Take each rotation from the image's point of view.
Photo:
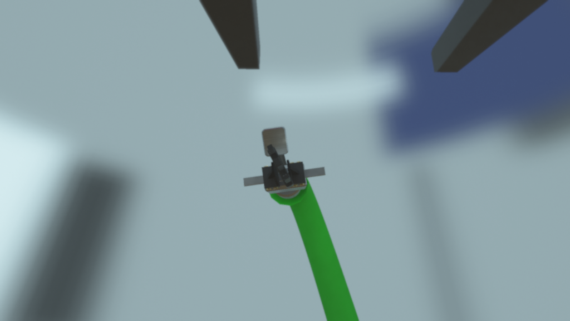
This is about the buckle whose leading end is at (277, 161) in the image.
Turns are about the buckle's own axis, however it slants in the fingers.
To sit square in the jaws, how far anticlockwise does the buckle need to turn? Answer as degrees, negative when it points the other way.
-20.2

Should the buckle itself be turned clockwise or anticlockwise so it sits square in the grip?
clockwise
